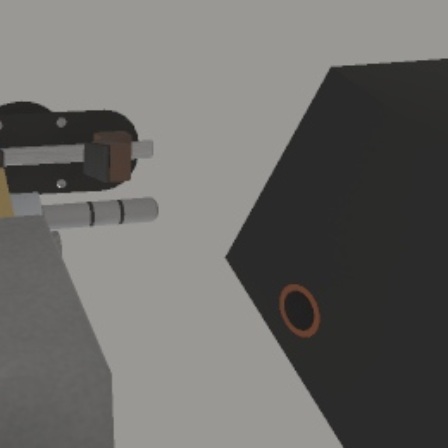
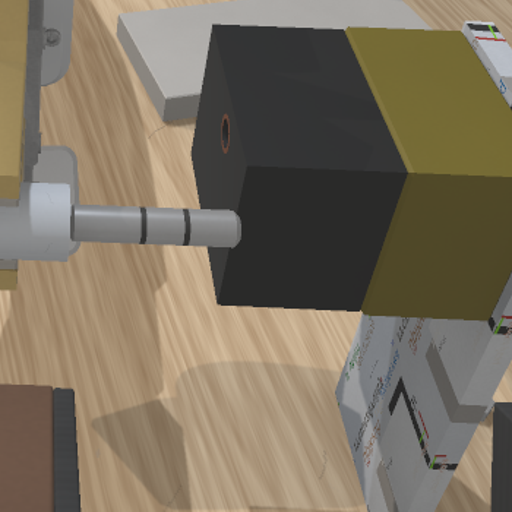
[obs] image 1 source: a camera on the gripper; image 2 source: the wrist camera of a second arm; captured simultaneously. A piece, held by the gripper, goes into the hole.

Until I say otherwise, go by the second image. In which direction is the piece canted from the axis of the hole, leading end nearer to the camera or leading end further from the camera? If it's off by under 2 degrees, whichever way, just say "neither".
neither
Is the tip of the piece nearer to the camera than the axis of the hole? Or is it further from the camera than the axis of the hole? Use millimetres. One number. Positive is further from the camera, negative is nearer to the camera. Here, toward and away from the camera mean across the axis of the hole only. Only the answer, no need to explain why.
-39.3
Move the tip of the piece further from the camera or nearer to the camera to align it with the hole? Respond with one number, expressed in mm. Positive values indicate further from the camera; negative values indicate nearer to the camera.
39.3
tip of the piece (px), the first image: (154, 209)
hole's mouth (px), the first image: (298, 310)
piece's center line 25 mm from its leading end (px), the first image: (58, 216)
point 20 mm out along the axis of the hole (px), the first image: (182, 320)
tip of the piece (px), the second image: (238, 229)
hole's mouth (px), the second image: (225, 133)
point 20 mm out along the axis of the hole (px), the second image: (135, 129)
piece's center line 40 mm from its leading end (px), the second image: (11, 220)
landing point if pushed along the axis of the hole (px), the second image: (272, 230)
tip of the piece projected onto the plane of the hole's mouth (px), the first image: (178, 207)
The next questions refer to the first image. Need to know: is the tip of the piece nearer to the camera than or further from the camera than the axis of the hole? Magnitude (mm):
further, 36.8 mm
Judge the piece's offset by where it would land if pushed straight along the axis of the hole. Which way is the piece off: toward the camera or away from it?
Away from the camera, 36.8 mm.
